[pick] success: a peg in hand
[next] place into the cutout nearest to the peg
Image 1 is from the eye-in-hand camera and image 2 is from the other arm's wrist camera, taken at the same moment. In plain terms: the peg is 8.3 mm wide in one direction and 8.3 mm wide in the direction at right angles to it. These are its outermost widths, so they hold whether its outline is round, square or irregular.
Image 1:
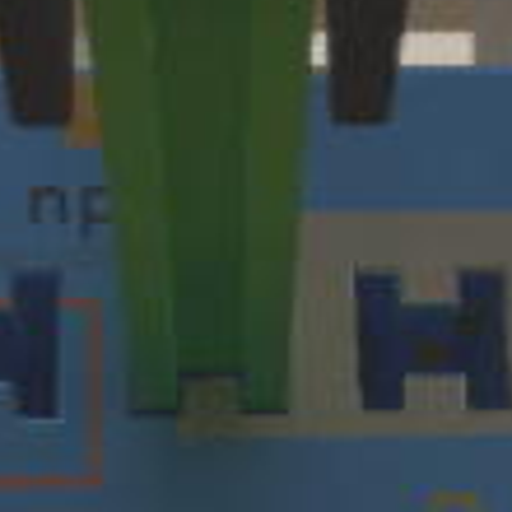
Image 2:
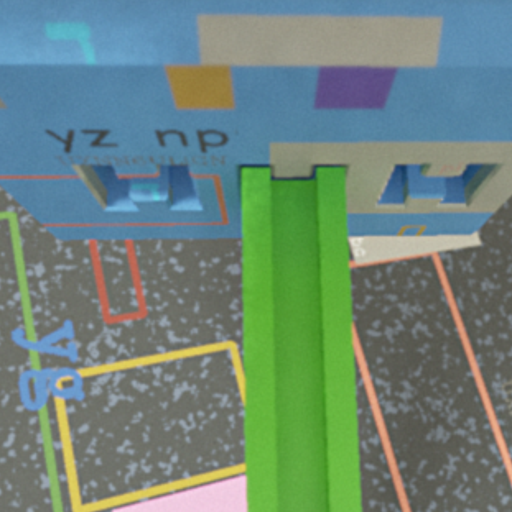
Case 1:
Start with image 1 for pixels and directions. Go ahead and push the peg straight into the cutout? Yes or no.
Yes. It's lined up and straight, so push it straight in.

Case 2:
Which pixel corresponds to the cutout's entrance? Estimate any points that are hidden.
[208, 342]

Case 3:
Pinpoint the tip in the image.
[209, 338]

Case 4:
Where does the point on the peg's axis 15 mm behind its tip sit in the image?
[205, 192]

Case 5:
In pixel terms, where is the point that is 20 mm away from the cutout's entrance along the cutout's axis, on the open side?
[202, 134]

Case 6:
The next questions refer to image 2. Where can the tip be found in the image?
[291, 189]

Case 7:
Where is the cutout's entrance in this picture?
[290, 188]

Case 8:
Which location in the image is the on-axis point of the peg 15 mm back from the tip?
[296, 358]

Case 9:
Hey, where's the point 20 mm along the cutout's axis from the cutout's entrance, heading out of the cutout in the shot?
[297, 417]

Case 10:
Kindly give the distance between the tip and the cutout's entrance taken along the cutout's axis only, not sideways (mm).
0 mm

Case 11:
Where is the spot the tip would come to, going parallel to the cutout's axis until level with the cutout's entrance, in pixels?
[291, 188]

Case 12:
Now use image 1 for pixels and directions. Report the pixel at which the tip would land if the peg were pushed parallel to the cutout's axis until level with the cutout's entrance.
[209, 340]

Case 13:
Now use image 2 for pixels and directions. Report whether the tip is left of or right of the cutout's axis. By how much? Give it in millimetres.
0 mm
